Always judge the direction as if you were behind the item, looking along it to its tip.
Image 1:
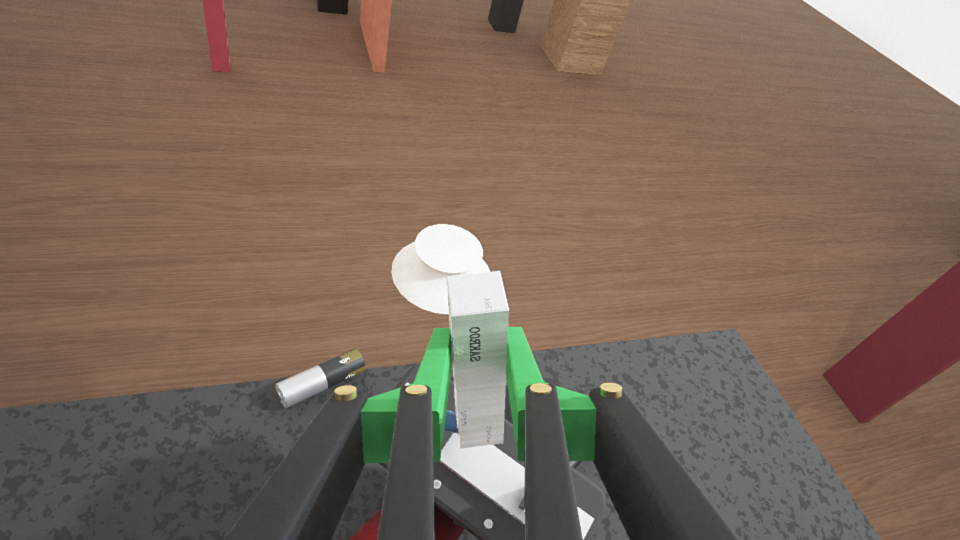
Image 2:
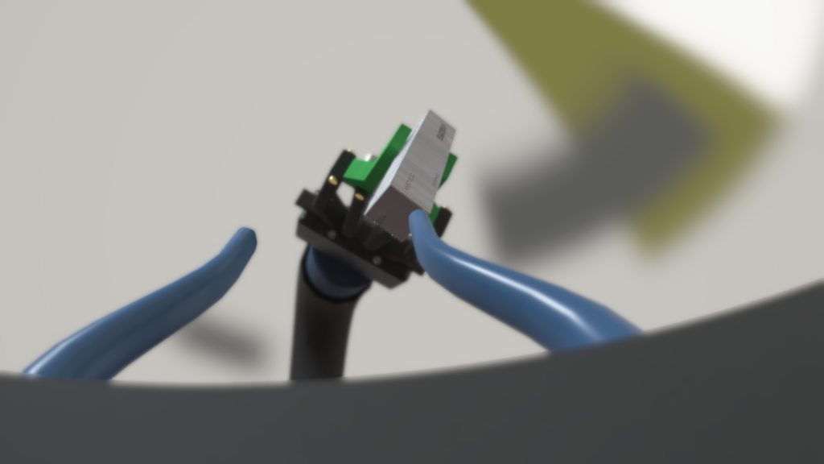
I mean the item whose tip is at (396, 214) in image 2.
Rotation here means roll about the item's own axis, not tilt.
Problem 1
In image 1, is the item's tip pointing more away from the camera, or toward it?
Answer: Away

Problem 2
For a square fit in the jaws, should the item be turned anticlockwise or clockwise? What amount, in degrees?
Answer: Clockwise, 7°

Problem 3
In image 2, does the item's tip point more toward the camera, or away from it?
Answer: Toward
